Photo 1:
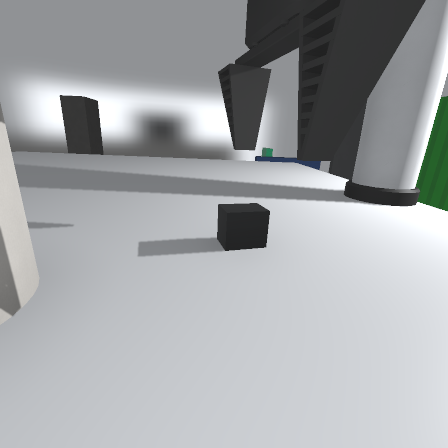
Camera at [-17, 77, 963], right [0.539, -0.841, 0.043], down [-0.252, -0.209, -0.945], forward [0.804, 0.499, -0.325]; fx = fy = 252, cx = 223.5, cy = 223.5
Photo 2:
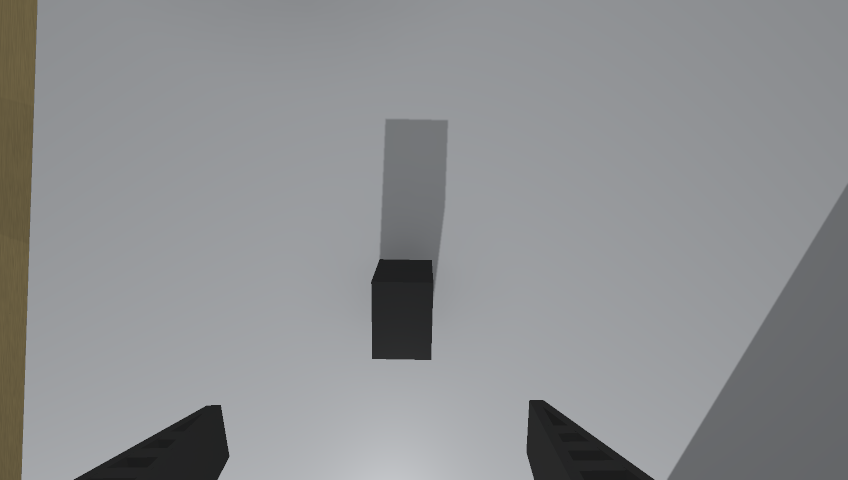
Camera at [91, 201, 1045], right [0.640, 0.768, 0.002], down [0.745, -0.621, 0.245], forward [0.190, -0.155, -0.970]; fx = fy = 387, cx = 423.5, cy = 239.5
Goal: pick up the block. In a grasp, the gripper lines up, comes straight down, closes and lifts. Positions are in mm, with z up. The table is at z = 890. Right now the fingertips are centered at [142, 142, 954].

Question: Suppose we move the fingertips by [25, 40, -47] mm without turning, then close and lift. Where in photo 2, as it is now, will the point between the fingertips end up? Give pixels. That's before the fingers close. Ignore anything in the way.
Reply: [508, 329]

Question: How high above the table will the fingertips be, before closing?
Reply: 17 mm

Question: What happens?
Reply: A finger hits the block on the way in.

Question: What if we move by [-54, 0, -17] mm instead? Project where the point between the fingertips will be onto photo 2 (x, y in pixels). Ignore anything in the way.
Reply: [260, 267]

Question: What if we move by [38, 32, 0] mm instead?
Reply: [549, 453]

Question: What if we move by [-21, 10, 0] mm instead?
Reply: [352, 356]

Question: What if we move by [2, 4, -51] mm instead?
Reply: [402, 337]

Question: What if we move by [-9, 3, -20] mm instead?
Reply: [373, 360]

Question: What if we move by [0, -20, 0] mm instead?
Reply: [324, 466]
